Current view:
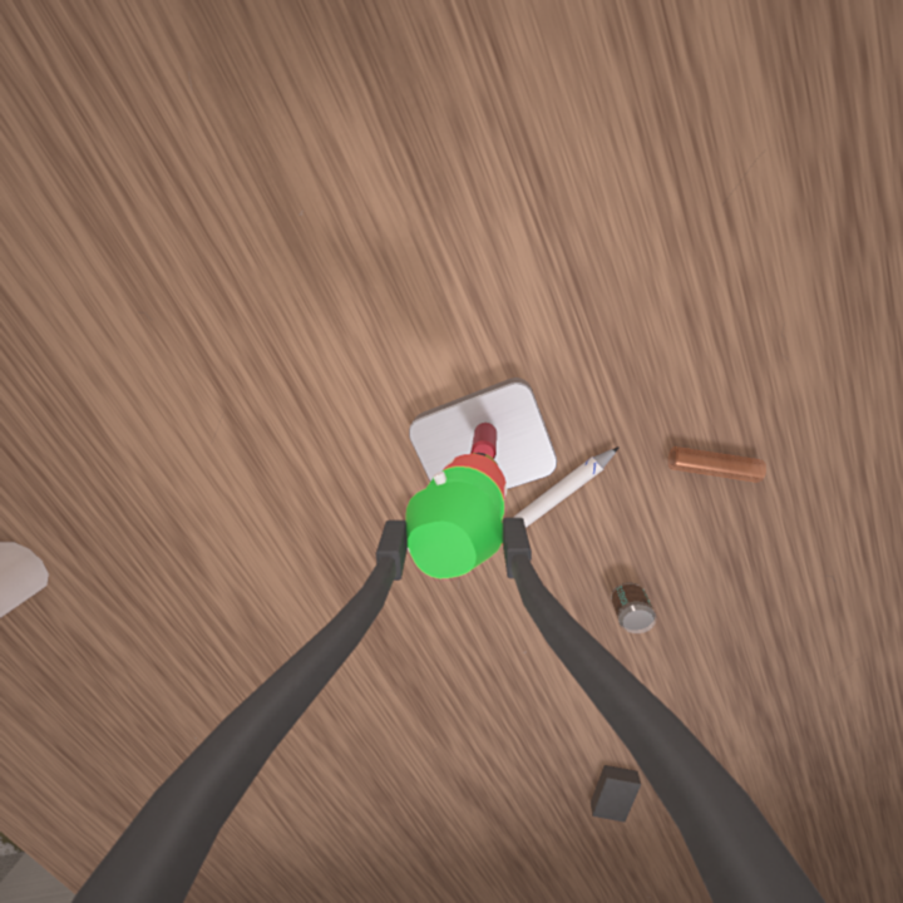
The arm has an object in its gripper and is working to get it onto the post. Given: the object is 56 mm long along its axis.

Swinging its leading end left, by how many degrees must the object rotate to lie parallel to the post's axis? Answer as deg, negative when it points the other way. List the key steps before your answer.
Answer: Leading end at [480, 470]
50 mm back along its center line: [447, 538]
If it were straight, that would be at [472, 539]
The difference has a component of 24.9 px left
At about 3.37 px/mm, that's 24.9 / 3.37 = 7.4 mm
Its back end leans asin(7.4 / 50) = 9° that way, so its leading end points right
=> 9

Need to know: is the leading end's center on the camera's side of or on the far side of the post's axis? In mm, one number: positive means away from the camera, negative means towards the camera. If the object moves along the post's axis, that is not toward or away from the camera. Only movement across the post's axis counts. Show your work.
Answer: Leading end at [480, 470], post at [483, 453]
Gap along the axis ≈ 28.2 mm
Pushed straight on, it lands at [482, 445]
Its miss has a component of 7.9 px towards the camera
Scale that way ≈ 2.03 px/mm
Offset = 7.9 / 2.03 = 3.9 mm
=> -3.9
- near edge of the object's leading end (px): [481, 452]
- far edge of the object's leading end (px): [478, 488]
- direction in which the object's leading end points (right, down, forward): [0.25, -0.36, 0.90]
